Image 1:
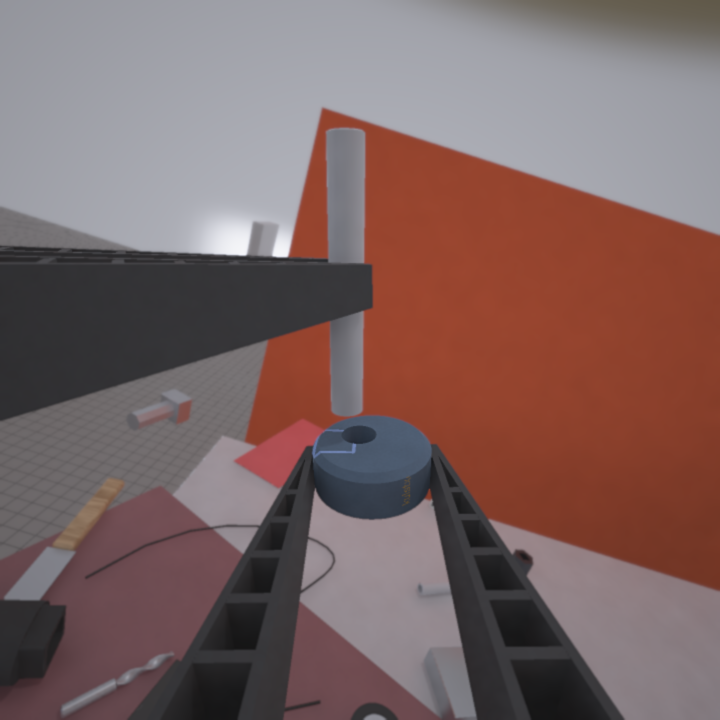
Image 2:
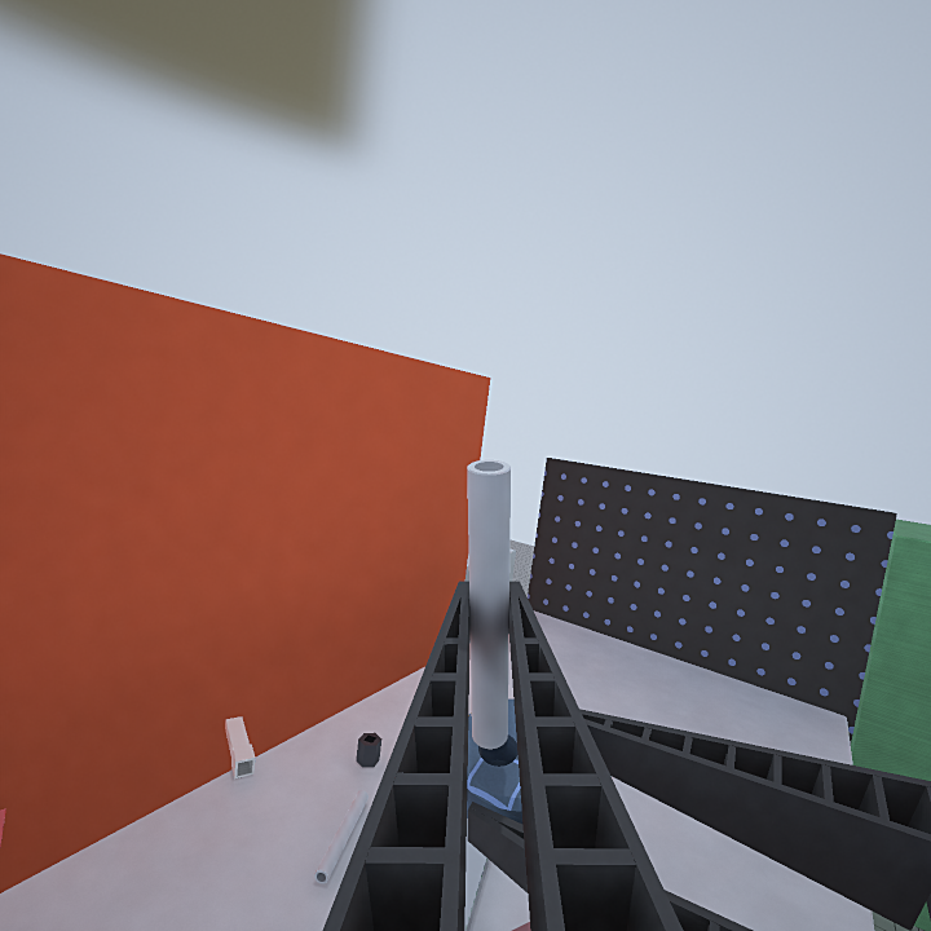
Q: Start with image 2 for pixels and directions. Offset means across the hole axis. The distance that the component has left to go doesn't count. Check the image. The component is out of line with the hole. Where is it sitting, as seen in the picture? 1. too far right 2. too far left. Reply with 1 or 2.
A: 2
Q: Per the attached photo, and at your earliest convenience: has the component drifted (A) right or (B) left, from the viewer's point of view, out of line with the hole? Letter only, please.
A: B
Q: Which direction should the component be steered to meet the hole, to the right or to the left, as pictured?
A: It should be steered to the right.
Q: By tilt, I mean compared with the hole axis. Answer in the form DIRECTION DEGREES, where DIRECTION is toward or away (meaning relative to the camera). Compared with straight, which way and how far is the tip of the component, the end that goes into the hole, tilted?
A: toward 1.5
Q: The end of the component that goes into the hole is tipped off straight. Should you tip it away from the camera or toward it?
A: away
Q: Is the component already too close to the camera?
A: Yes
